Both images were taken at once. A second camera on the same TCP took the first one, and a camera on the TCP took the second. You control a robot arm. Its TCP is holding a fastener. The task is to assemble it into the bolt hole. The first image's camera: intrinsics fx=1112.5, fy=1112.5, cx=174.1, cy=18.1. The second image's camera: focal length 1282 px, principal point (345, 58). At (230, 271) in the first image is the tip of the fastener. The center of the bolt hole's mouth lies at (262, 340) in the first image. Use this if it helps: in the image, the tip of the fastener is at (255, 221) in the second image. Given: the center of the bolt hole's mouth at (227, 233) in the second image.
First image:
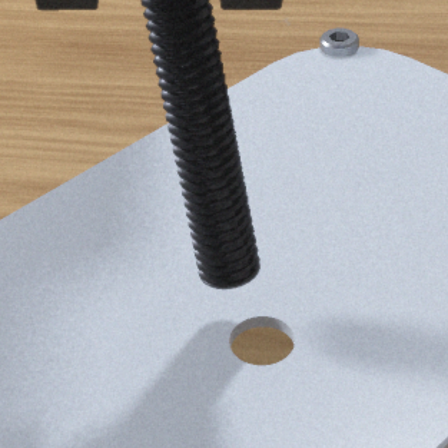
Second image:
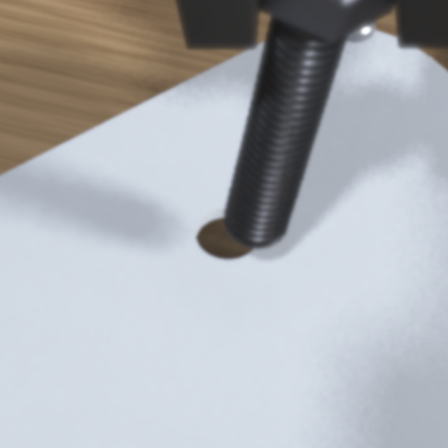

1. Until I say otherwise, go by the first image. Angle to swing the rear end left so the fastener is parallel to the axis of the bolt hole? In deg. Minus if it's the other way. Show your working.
Lower end at (230, 271)
30 mm back along its center line: (186, 54)
If it were straight, that would be at (213, 68)
The difference has a component of 26.5 px left
At about 8.86 px/mm, that's 26.5 / 8.86 = 3.0 mm
Its rear end leans asin(3.0 / 30) = 6° that way, so its lower end points right
Answer: -6
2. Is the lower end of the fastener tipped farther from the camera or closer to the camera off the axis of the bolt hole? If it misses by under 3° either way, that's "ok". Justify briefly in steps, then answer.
Lower end at (230, 271)
30 mm back along its center line: (186, 54)
If it were straight, that would be at (213, 68)
The difference has a component of 18.9 px farther from the camera
At about 4.7 px/mm, that's 18.9 / 4.7 = 4.0 mm
Its rear end leans asin(4.0 / 30) = 8° that way, so its lower end points closer to the camera
Answer: Closer
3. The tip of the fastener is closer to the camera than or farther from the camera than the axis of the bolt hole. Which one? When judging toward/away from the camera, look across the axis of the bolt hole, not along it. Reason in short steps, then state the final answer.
The first image: lower end at (230, 271), bolt hole at (262, 340)
The second image: lower end at (255, 221), bolt hole at (227, 233)
Let g be the gap along the axis, d the offset away from the first image's camera, and s the offset to the right in the first image
s ≈ -3.3 mm
In the first image it looks 8.4 mm out along the axis: 0.69 g + 0.72 d + 0.01 s = 8.4
In the second image it looks 1.5 mm out along the axis: 0.62 g - 0.79 d + 0.02 s = 1.5
Solving: g = 7.9 mm, d = 4.2 mm
Answer: Farther
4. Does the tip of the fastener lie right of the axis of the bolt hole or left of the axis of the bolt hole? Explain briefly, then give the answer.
Lower end at (230, 271), bolt hole at (262, 340)
Gap along the axis ≈ 7.8 mm
Pushed straight in, it lands at (233, 317)
Its miss has a component of 26.4 px left
Scale that way ≈ 7.93 px/mm
Offset = 26.4 / 7.93 = 3.3 mm
Answer: Left
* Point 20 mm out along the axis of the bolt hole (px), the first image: (253, 215)
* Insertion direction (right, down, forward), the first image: [0.09, 0.86, 0.49]
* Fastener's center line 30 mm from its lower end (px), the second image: (296, 71)
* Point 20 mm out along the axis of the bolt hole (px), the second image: (233, 125)
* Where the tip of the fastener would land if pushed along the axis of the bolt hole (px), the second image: (252, 261)
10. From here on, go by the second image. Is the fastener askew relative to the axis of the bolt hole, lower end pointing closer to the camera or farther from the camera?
Farther
